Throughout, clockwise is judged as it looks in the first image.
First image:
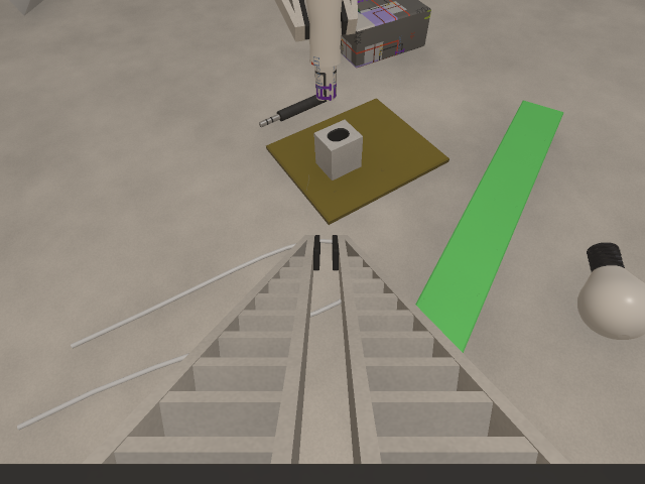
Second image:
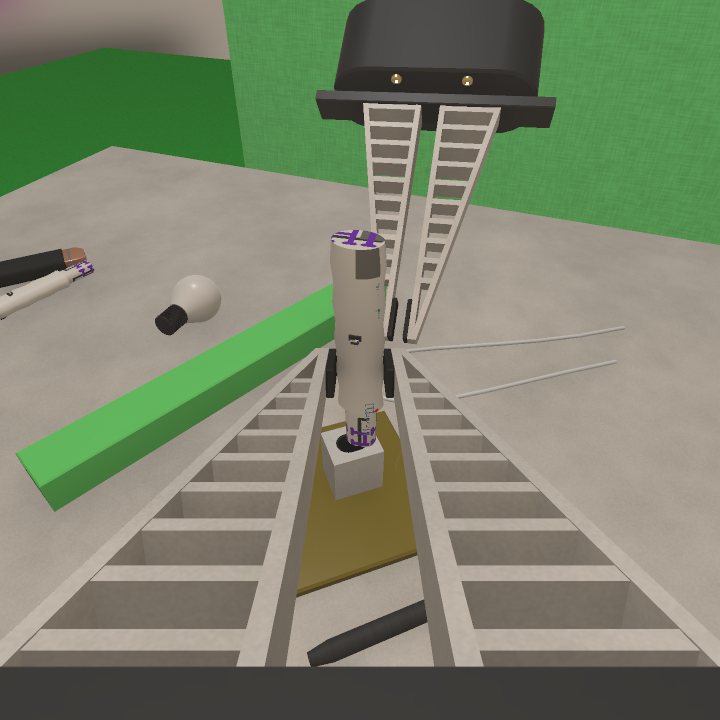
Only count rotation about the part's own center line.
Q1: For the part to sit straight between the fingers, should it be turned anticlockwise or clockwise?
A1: Anticlockwise
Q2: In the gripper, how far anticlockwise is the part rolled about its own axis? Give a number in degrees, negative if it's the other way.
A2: -14
